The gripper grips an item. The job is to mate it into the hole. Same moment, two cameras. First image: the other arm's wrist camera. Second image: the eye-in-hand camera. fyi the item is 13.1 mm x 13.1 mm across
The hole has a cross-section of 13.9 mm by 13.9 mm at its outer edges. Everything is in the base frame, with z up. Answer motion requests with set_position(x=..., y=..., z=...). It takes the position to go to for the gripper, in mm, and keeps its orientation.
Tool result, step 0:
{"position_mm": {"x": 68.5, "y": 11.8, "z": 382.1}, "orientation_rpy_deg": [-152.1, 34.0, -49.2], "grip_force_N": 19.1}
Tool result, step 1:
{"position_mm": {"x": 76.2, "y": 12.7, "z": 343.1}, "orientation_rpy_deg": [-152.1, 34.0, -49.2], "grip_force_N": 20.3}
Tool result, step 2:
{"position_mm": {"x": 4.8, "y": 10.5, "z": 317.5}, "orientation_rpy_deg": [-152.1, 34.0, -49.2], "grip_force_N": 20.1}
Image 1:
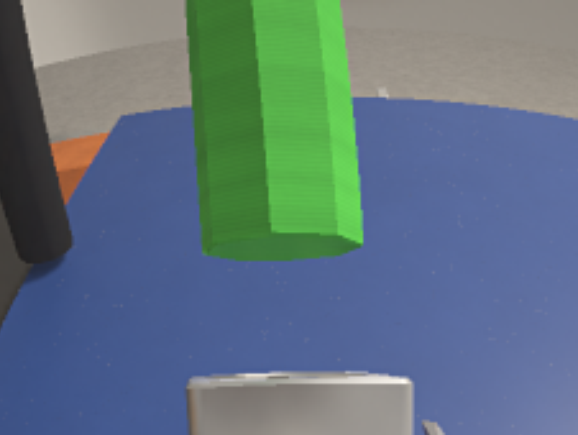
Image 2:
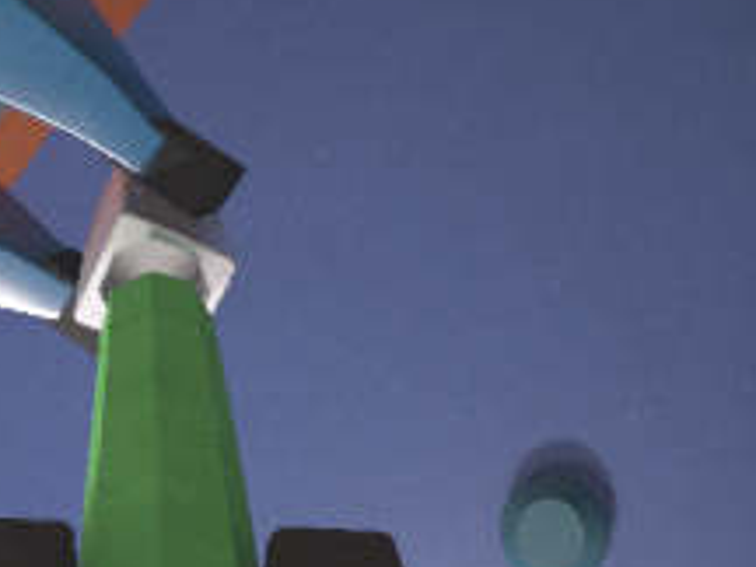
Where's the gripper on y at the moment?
10.5
